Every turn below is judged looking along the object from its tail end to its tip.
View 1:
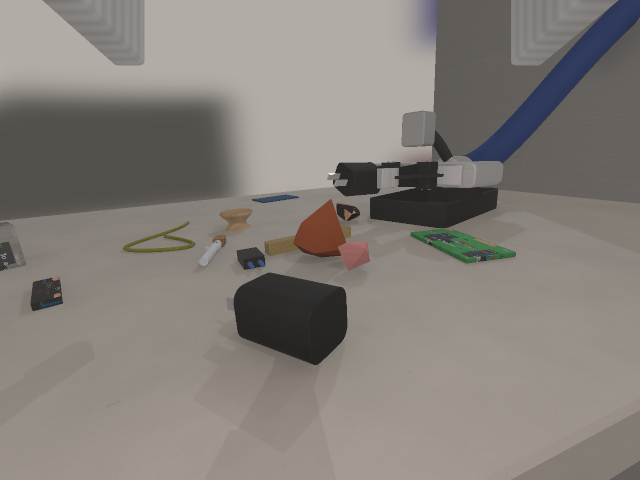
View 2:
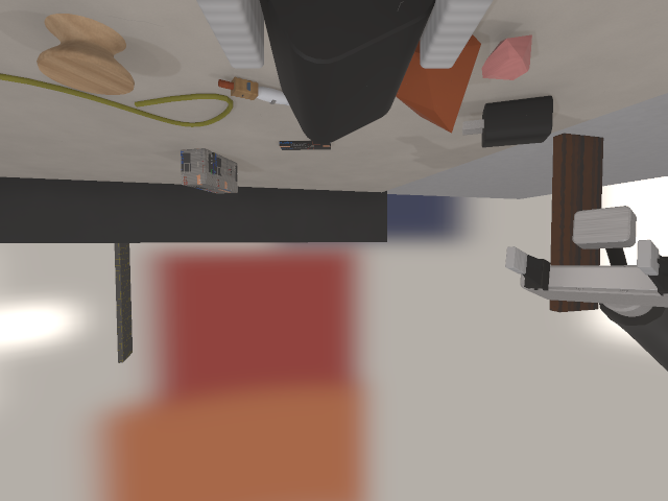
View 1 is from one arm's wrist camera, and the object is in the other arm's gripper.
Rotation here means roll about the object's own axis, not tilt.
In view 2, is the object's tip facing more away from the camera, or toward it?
away
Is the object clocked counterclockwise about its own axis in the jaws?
yes
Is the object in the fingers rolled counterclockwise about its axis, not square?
yes
